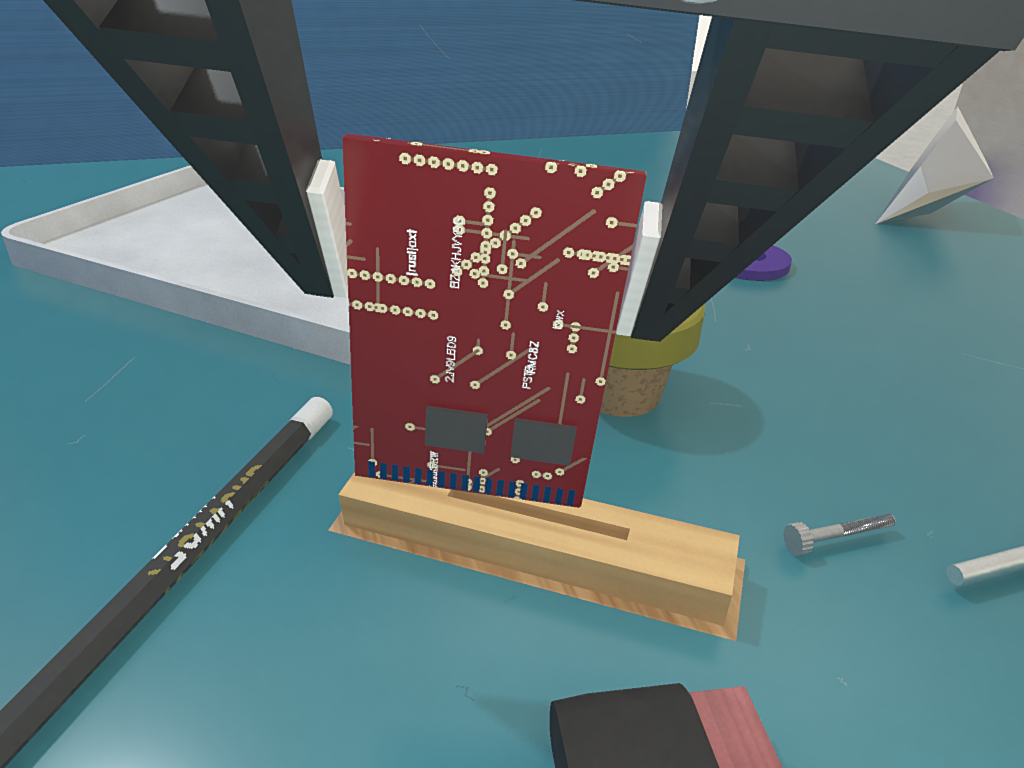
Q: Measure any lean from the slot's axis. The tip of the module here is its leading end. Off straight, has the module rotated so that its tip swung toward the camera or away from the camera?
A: Toward the camera
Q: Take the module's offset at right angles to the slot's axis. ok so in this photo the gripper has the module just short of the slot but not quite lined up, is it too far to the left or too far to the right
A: too far to the left
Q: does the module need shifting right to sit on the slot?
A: yes
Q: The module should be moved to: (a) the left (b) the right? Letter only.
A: b
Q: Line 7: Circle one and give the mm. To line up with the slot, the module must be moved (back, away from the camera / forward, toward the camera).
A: Back, away from the camera, 22.3 mm
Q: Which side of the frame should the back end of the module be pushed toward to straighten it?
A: Left
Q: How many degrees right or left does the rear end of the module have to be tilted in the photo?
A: 5° left.
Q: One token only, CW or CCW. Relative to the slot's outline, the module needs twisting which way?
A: CW
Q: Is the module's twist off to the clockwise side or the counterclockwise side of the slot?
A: counterclockwise
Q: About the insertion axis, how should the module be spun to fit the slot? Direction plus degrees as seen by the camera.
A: CW 12°
